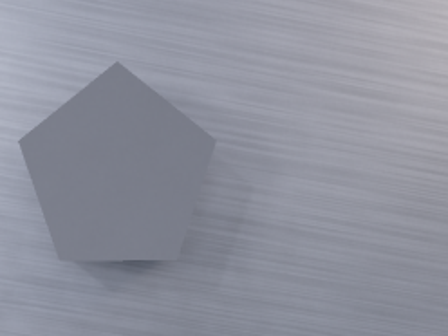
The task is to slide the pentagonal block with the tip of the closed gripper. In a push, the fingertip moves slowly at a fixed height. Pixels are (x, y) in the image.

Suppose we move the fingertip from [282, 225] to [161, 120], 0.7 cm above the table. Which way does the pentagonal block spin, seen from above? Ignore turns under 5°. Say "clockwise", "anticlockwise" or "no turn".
anticlockwise
